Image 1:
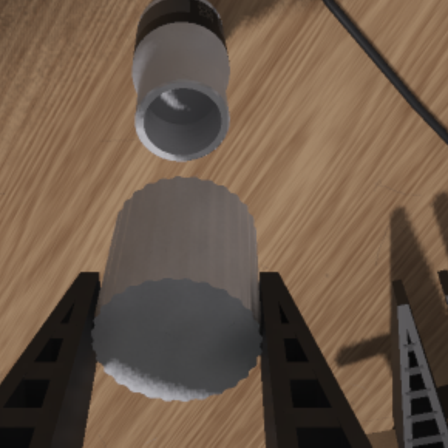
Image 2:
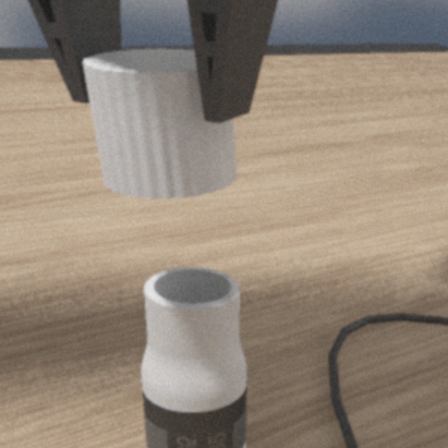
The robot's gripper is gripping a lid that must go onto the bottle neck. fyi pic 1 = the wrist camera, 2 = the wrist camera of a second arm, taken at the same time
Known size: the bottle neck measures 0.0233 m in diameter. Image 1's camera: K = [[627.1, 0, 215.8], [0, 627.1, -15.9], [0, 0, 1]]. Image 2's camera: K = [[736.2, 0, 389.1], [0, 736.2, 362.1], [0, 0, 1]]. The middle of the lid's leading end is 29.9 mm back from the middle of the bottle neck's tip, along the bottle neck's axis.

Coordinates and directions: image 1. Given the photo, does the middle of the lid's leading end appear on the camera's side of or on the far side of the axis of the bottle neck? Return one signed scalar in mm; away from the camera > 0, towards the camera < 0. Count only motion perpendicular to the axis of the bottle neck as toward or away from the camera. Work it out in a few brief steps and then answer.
Image 1: leading end at (185, 233), bottle neck at (182, 122)
Image 2: leading end at (171, 177), bottle neck at (192, 286)
Let g be the gap along the axis, d the offset away from image 1's camera, and s the offset to the right in image 1
s ≈ -0.1 mm
In image 1 it looks 22.1 mm out along the axis: 0.54 g + 0.84 d = 22.1
In image 2 it looks 24.1 mm out along the axis: 0.89 g - 0.38 d - 0.24 s = 24.1
Solving: g = 30.0 mm, d = 7.0 mm
Answer: 7.0
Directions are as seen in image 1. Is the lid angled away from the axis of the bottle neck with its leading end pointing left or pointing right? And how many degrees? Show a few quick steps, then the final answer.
Leading end at (185, 233)
20 mm back along its center line: (178, 318)
If it were straight, that would be at (187, 316)
The difference has a component of 9.3 px left
At about 5.77 px/mm, that's 9.3 / 5.77 = 1.6 mm
Its back end leans asin(1.6 / 20) = 5° that way, so its leading end points right
Answer: right, 5°
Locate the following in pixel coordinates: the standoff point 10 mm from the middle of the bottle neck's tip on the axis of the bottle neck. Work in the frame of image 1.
(183, 146)
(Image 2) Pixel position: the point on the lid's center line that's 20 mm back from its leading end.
(160, 83)
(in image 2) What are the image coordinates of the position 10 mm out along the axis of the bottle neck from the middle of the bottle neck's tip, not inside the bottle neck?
(191, 249)
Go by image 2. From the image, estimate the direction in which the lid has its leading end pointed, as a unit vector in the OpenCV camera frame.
[-0.03, 0.85, 0.52]
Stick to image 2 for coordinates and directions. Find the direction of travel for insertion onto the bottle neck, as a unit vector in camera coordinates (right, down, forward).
[-0.12, 0.84, 0.52]
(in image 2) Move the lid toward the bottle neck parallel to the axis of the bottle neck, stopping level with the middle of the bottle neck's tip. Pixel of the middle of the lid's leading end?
(176, 296)
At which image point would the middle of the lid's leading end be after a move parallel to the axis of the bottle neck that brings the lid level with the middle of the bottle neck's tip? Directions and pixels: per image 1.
(183, 146)
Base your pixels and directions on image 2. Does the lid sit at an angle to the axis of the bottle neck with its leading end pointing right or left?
right
